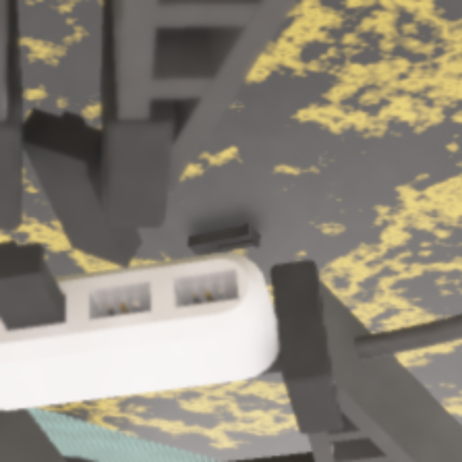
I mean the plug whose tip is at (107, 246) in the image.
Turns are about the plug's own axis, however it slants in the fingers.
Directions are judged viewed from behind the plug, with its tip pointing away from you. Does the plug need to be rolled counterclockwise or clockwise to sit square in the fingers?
Counterclockwise
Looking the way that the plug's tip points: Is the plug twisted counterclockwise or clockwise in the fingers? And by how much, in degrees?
Clockwise, 31°
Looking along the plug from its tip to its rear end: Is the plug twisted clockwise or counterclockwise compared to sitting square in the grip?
Counterclockwise
